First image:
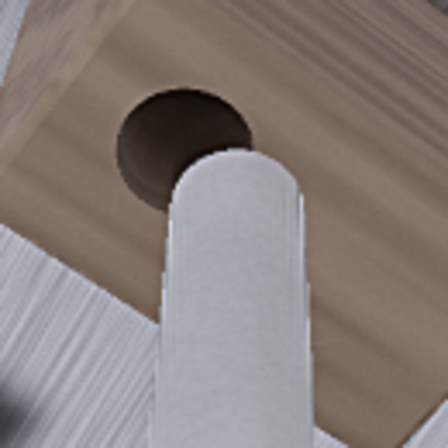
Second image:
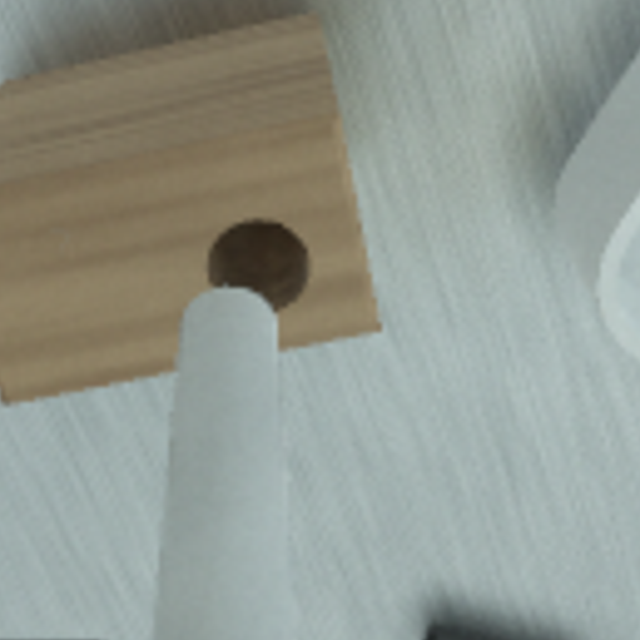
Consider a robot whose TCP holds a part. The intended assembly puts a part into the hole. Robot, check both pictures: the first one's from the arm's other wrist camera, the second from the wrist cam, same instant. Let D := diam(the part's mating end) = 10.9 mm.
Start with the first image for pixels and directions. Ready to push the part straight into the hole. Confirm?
No. Move the part 4.6 mm left. Then slide it straight in.
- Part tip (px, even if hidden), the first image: (237, 205)
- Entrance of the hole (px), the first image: (185, 152)
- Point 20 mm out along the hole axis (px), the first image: (176, 260)
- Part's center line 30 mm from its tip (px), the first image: (232, 399)
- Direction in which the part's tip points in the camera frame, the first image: [0.00, -0.46, 0.89]
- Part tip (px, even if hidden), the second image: (228, 327)
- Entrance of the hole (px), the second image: (258, 267)
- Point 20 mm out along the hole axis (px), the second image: (260, 344)
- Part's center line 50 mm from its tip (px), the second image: (224, 604)
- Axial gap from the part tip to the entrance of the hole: 9.3 mm
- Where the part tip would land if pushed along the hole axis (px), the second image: (229, 292)
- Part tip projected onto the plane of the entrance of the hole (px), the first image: (238, 158)
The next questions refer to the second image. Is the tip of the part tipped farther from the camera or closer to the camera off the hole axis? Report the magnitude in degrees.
0°
